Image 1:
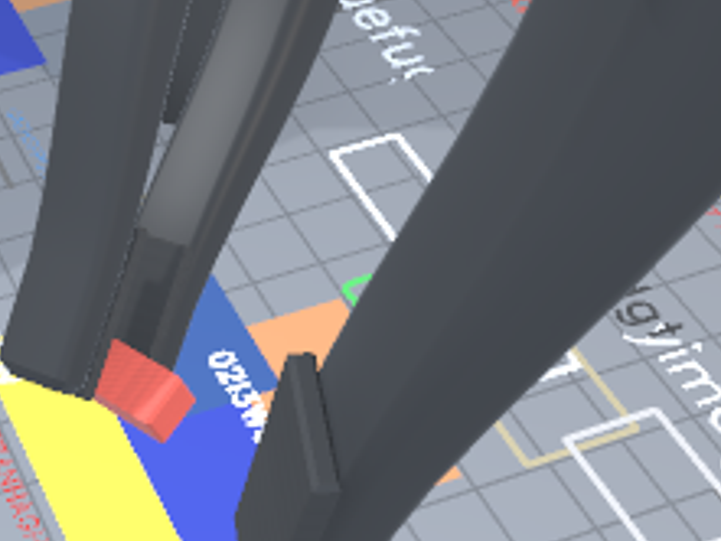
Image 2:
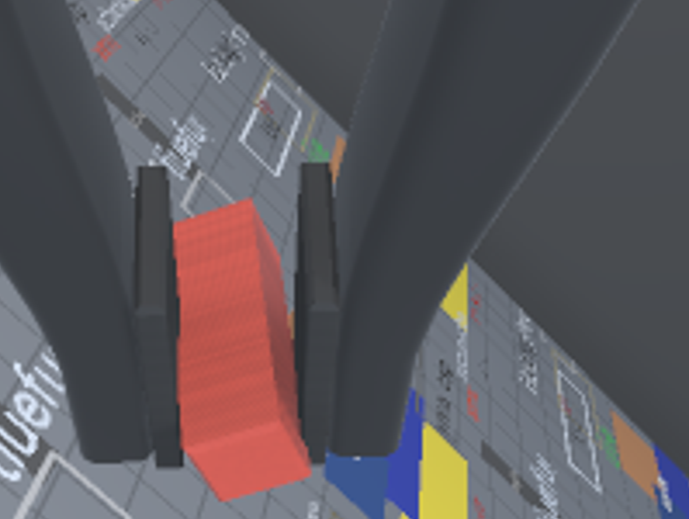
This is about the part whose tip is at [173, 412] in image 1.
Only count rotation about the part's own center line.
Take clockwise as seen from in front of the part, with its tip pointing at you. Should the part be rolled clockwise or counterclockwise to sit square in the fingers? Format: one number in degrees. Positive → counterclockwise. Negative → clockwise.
19.4
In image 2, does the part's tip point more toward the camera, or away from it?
away
